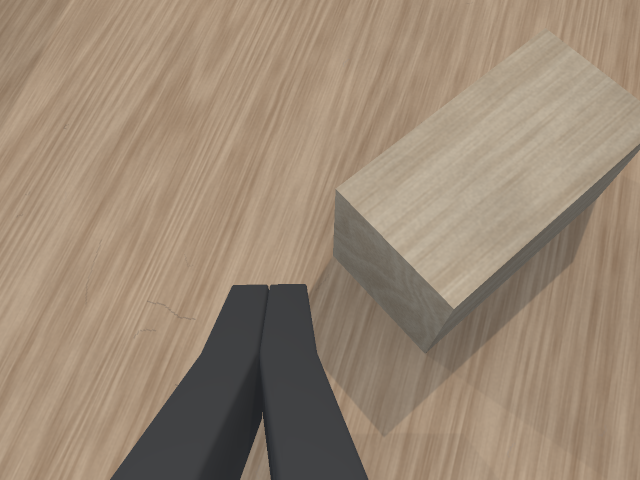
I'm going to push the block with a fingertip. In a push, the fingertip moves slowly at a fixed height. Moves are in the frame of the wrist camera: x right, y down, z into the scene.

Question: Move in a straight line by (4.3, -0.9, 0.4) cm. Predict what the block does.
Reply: It slides, and turns counterclockwise by about 25° (seen from above).

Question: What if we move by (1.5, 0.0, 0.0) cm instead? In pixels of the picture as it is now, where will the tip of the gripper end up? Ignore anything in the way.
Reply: (344, 315)

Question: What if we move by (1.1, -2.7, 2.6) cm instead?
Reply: (323, 190)
